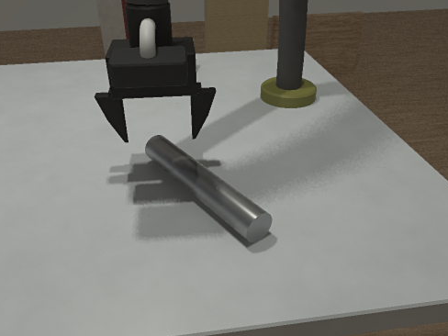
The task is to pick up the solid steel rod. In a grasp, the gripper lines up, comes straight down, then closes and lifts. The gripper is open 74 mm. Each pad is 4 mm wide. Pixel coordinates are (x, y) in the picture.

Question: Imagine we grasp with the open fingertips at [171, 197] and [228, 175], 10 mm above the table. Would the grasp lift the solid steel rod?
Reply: Yes.
